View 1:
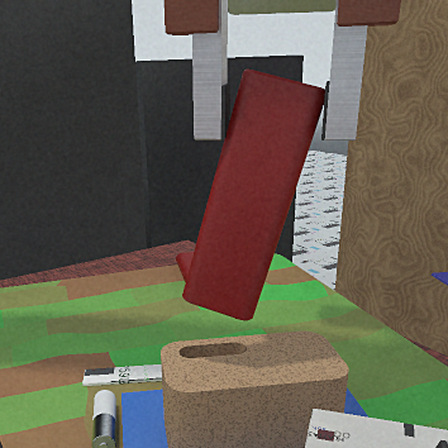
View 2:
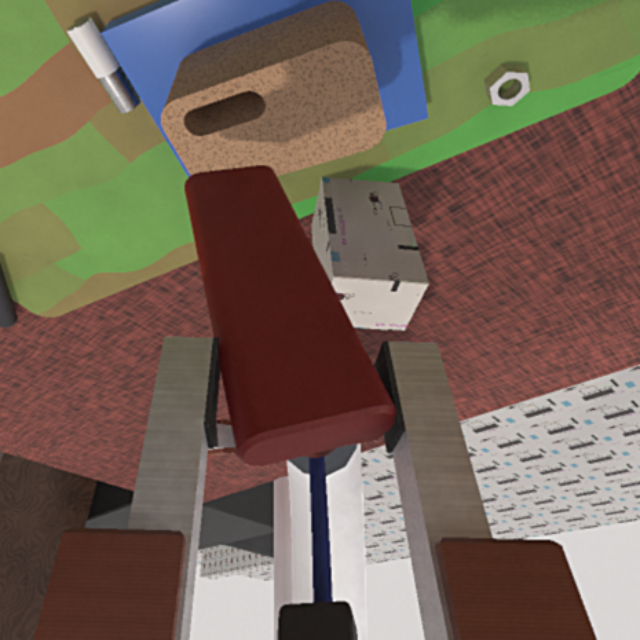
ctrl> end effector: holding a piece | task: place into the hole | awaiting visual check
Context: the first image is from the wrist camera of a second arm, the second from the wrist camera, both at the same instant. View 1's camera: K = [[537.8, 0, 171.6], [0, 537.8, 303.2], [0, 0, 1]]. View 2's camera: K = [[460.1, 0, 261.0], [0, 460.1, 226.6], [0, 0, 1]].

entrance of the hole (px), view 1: [212, 350]
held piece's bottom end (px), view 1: [216, 307]
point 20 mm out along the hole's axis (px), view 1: [212, 318]
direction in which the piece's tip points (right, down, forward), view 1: [-0.24, 0.90, 0.37]
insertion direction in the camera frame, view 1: [0.04, 0.91, 0.41]
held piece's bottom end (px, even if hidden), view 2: [230, 181]
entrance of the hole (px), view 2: [224, 114]
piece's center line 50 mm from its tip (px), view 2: [257, 258]
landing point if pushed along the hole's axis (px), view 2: [235, 138]
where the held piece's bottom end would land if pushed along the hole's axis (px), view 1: [217, 362]

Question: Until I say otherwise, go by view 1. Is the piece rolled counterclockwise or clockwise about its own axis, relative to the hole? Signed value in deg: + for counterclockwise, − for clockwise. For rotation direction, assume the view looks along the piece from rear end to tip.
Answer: -22

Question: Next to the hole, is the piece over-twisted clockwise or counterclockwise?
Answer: clockwise

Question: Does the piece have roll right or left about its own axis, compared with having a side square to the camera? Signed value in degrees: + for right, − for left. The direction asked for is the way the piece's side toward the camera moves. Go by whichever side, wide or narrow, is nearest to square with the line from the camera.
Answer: -5

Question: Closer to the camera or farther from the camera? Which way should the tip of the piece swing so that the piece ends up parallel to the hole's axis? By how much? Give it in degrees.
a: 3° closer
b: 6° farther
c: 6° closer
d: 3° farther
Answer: d

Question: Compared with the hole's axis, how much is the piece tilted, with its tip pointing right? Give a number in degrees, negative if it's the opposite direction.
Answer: -16

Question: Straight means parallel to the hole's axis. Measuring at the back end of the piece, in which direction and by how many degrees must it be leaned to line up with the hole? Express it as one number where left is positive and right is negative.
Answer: +16°

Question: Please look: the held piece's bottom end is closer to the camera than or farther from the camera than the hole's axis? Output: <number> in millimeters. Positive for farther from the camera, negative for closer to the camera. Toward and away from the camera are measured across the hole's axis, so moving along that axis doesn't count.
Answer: -13

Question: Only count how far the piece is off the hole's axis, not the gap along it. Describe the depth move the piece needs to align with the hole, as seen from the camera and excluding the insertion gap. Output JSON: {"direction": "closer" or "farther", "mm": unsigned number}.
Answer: {"direction": "farther", "mm": 13}

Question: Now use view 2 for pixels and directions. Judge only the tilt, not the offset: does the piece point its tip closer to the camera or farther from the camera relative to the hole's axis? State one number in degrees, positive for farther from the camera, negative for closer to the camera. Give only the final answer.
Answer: +8

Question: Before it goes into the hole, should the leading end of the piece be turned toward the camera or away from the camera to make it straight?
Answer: toward
